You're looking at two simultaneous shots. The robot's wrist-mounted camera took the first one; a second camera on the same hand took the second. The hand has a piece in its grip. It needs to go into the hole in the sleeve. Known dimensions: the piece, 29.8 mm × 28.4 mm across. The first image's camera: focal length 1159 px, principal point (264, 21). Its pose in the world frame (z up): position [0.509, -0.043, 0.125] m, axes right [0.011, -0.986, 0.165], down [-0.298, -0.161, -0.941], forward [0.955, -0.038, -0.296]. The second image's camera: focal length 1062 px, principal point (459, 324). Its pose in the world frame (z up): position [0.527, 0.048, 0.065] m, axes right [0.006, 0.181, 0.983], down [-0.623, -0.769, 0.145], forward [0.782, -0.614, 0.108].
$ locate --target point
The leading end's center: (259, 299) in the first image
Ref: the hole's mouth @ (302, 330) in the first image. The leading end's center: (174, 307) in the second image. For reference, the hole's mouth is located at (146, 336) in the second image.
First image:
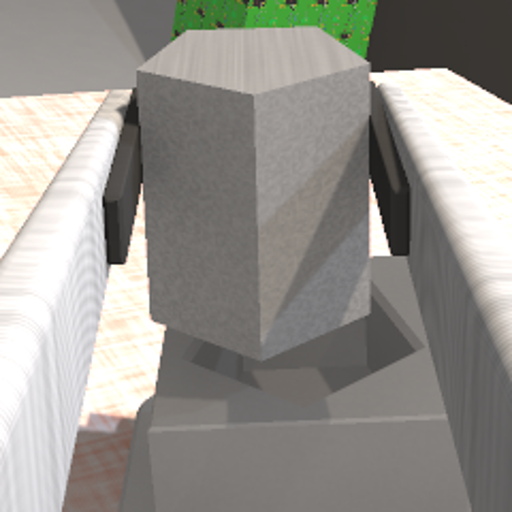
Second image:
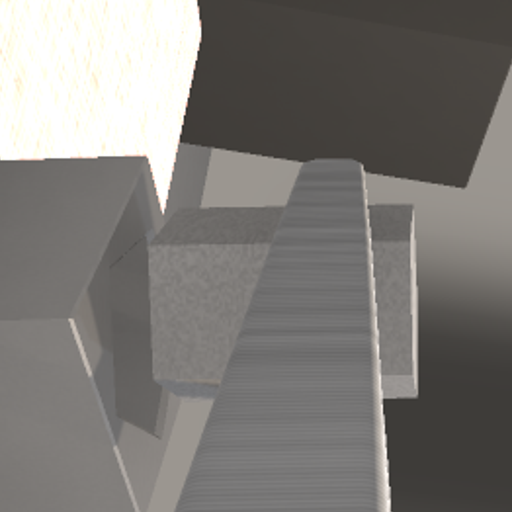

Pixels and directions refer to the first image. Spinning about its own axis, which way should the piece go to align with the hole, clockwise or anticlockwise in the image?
It should go clockwise.
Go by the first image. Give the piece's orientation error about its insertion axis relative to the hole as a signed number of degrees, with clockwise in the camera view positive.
-2°
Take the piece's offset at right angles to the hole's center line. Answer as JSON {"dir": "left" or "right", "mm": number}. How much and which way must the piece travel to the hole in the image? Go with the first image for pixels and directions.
{"dir": "right", "mm": 5.7}
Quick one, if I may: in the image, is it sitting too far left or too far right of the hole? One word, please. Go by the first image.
left
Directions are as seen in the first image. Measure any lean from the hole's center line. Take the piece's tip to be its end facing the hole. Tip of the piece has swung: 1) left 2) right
1
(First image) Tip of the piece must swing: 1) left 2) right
2
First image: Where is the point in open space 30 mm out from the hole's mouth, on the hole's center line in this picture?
(290, 134)
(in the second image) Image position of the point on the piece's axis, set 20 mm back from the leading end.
(308, 305)
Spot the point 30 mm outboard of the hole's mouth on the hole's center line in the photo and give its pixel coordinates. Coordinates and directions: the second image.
(341, 330)
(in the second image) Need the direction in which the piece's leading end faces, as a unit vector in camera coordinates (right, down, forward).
[-1.00, 0.02, -0.01]
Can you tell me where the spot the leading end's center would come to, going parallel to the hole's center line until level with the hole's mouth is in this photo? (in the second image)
(136, 308)
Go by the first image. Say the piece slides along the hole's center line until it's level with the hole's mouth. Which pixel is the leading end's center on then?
(262, 334)
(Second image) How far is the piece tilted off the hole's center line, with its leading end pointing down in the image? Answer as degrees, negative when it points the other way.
-1
